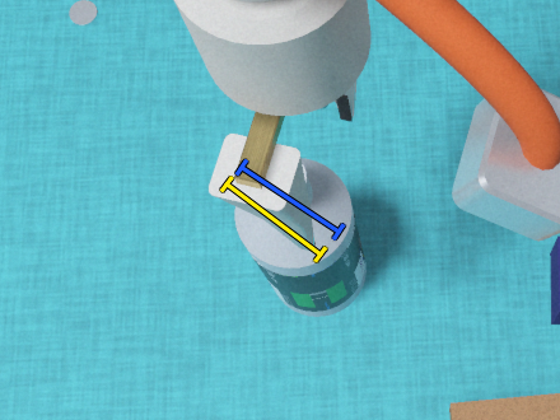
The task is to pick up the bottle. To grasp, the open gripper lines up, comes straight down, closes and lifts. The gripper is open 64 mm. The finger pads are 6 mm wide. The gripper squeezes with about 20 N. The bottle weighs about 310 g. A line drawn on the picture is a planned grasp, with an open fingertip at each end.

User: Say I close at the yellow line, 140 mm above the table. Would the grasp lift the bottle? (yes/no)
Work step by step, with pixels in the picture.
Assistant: Open fingertips: (226, 184) and (320, 254)
Way in: clear.
The fingers overlap it by 25 mm from their tips.
They meet a corner or a slope.
That's too steep for friction to hold.
Answer: no
